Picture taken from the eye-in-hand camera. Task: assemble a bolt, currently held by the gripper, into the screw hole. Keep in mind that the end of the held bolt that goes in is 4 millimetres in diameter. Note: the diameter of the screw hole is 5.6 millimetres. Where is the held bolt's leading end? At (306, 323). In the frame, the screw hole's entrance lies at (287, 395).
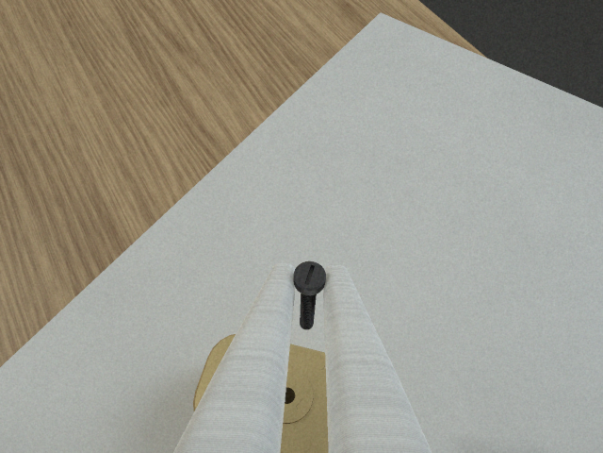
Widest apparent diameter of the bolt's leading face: 14 px
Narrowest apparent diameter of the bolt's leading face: 13 px
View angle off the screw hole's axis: 15 deg
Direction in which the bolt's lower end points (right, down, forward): [-0.01, 0.52, 0.85]
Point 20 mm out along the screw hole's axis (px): (285, 378)

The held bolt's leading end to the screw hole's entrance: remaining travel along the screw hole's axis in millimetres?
Can't tell exactly when looking along the axis: about 35 to 55 mm. A side view would help.
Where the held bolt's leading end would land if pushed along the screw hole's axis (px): (305, 369)
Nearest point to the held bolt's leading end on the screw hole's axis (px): (283, 354)

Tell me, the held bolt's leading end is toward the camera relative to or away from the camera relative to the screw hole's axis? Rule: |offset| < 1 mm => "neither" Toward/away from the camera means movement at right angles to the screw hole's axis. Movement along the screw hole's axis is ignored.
Away

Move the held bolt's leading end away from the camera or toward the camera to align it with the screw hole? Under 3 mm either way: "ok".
Toward

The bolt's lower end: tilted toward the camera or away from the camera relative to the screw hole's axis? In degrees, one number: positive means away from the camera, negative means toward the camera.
1

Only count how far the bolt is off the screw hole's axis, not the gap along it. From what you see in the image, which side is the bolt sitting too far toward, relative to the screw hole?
The right

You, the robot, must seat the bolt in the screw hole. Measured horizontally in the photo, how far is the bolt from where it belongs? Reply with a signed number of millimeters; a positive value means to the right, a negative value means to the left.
+6.6 mm
